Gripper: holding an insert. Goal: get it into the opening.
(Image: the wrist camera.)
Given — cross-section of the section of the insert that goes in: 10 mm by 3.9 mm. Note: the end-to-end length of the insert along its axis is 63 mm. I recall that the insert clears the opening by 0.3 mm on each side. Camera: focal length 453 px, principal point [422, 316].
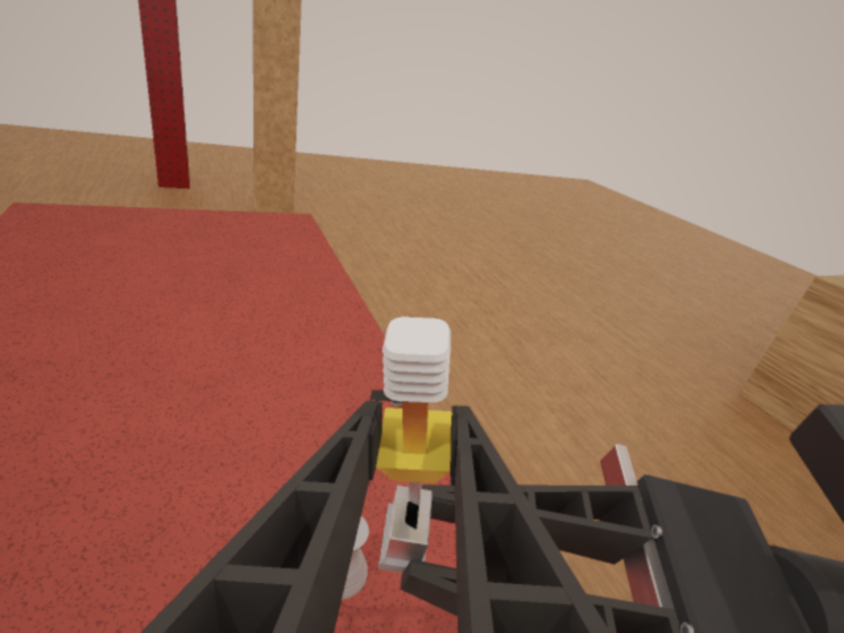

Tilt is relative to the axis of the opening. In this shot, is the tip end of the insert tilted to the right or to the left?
It's tilted to the right.

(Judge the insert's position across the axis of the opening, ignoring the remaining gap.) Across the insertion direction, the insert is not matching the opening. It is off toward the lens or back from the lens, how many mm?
Back from the lens, 1.6 mm.

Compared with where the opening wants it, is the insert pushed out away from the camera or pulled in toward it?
Pushed out

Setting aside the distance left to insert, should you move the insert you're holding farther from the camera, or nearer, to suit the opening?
Nearer

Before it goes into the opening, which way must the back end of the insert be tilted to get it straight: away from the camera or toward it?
The back end must be tilted 6° toward the camera.

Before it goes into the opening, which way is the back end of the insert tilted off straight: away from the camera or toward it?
The back end is tilted 6° away from the camera.

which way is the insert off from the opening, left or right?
left
